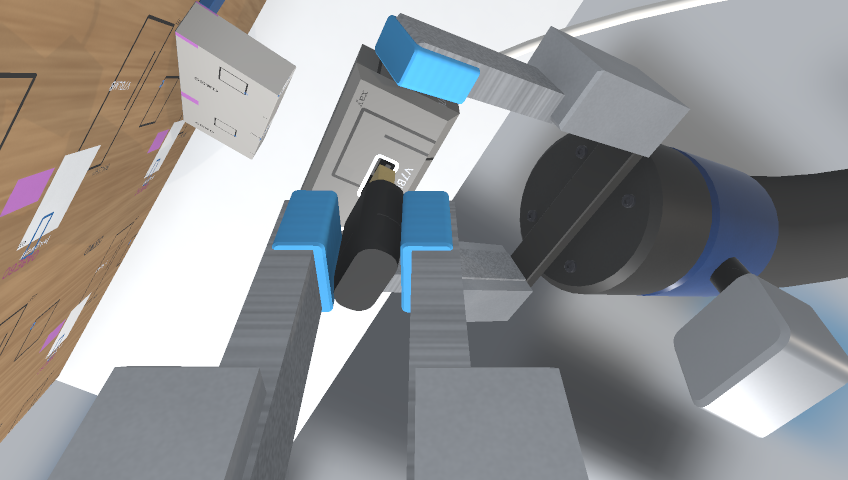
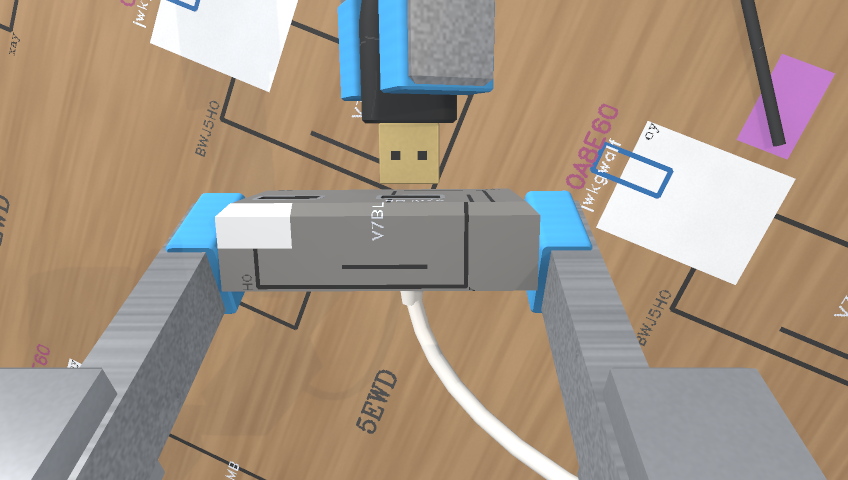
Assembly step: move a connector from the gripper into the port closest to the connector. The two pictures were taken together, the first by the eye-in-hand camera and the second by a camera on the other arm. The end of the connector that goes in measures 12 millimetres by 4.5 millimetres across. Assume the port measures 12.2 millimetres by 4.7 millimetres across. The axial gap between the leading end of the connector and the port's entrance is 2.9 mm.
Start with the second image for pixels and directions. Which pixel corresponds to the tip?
(410, 182)

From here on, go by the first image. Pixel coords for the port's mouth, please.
(377, 179)

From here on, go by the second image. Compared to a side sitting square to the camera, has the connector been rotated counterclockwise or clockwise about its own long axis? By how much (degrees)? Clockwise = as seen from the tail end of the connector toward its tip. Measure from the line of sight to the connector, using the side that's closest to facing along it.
5 deg clockwise

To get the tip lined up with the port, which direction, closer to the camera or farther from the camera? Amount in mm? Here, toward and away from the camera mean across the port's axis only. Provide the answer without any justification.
0.1 mm farther

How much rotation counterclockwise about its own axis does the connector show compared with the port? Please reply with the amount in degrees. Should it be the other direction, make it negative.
-2

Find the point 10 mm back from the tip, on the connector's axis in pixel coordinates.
(409, 133)

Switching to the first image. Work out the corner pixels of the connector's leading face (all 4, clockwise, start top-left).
(379, 163), (395, 171), (374, 206), (359, 199)

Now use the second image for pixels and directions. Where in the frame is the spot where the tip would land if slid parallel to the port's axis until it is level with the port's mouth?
(410, 196)

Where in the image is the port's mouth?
(410, 196)

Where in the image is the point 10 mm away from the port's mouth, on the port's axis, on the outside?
(409, 147)

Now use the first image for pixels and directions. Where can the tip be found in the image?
(377, 185)

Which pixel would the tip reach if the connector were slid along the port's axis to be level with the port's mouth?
(378, 179)

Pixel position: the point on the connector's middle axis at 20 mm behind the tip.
(371, 231)

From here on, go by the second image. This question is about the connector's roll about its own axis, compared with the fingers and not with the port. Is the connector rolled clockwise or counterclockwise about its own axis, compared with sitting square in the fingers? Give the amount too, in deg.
29 deg clockwise

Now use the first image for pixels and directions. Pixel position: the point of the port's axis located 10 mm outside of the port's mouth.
(375, 200)
